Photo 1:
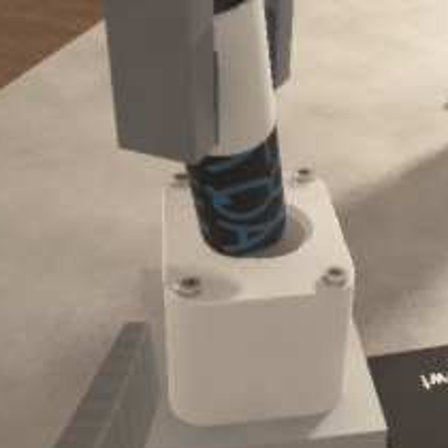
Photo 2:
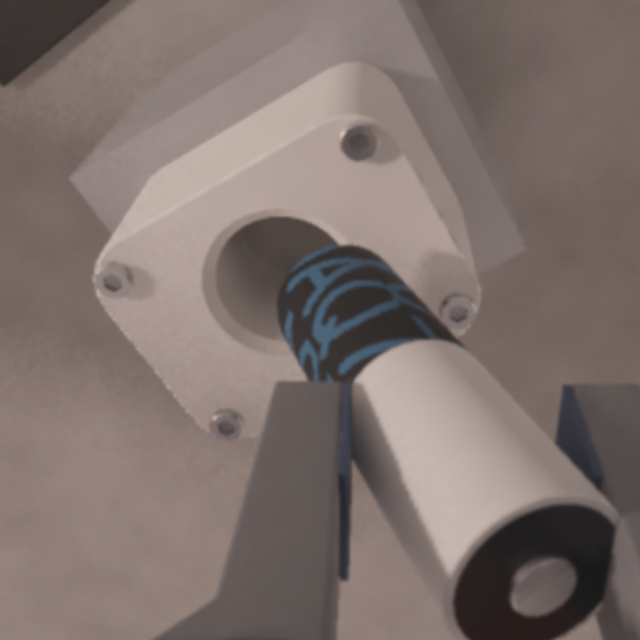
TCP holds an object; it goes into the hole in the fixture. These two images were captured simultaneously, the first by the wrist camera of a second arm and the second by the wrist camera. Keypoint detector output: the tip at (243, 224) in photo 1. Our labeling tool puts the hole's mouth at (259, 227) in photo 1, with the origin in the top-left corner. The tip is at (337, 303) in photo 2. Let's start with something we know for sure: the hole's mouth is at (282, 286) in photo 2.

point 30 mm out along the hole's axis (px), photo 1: (261, 122)
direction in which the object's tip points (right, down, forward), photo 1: [-0.01, 0.68, 0.73]
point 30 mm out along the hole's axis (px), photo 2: (264, 375)
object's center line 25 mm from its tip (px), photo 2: (389, 374)
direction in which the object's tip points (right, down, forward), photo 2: [-0.32, -0.47, 0.83]
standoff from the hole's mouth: 6.7 mm
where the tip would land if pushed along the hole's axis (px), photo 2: (339, 286)
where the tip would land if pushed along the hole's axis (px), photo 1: (243, 246)
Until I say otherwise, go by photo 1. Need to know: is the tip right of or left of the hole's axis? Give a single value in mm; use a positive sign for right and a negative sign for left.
-3.9
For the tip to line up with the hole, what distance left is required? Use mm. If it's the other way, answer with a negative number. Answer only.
-3.9
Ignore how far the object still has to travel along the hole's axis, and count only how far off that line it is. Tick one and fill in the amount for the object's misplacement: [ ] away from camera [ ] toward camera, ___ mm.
Toward camera, 8.8 mm
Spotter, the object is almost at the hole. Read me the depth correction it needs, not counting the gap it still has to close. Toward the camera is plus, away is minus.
-8.8 mm
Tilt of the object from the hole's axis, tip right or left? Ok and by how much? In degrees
6° right
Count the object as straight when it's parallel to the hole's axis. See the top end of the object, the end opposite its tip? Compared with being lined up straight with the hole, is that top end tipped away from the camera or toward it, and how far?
Toward the camera, 18 degrees.
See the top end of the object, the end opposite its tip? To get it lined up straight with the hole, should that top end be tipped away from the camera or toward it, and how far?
Away from the camera, 18 degrees.
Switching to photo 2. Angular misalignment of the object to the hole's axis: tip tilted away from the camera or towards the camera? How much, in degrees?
4° away
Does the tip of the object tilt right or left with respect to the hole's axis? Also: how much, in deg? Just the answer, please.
18° left
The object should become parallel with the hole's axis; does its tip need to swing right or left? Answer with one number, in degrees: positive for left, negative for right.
-18
